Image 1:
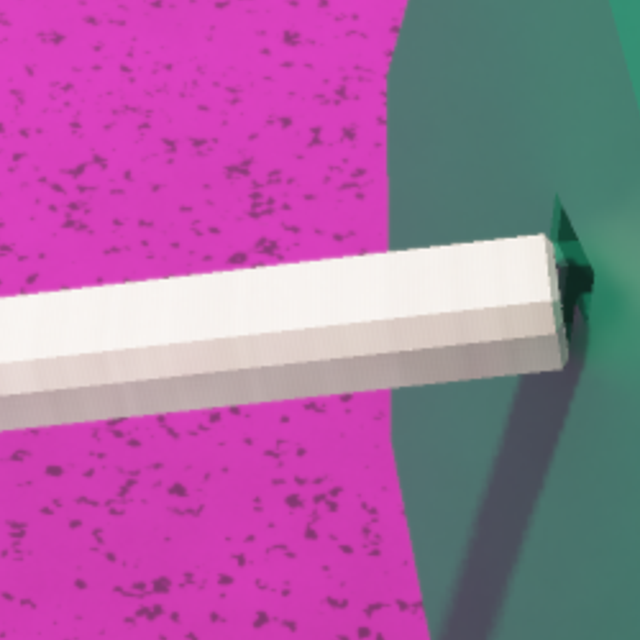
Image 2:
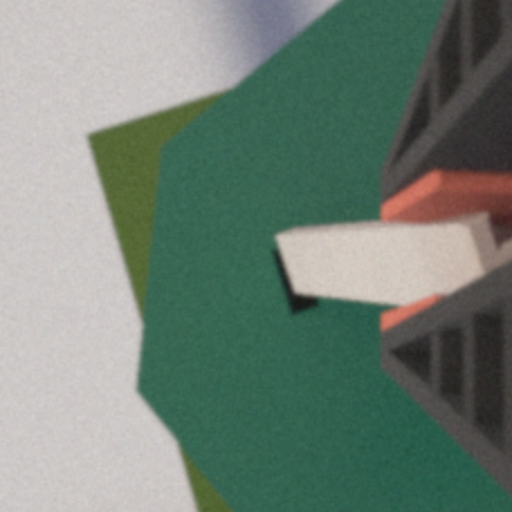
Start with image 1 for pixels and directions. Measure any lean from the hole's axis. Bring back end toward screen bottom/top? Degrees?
Toward screen top, 3°
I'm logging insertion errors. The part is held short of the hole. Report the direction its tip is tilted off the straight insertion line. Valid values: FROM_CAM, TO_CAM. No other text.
TO_CAM
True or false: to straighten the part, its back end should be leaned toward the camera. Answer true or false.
true
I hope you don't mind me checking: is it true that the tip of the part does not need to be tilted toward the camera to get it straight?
Yes
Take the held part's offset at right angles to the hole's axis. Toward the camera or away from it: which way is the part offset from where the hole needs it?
Toward
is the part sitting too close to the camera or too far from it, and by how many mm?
too close to the camera, 1.9 mm
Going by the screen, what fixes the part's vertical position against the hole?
Bring it higher
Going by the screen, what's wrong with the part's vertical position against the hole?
It's low
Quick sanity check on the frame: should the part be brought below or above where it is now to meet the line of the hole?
Above
